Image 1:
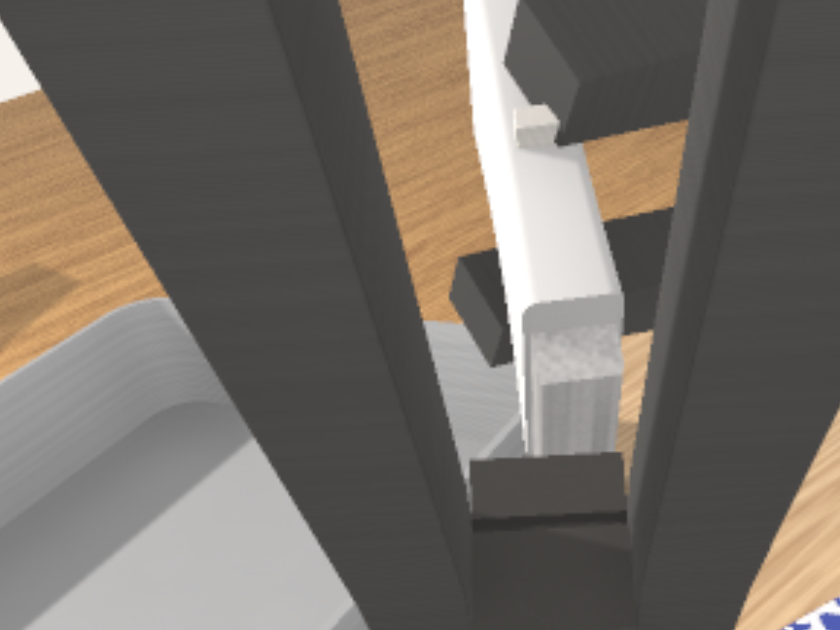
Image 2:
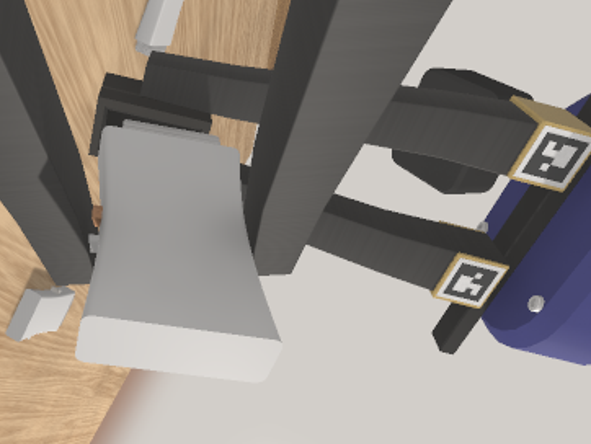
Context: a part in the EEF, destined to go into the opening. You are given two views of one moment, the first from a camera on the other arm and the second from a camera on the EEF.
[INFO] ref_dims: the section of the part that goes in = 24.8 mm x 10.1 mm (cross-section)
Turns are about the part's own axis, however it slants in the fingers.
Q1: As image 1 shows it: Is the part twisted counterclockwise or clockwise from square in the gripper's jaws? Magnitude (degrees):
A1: Counterclockwise, 15°
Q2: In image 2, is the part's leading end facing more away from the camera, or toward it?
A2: Away
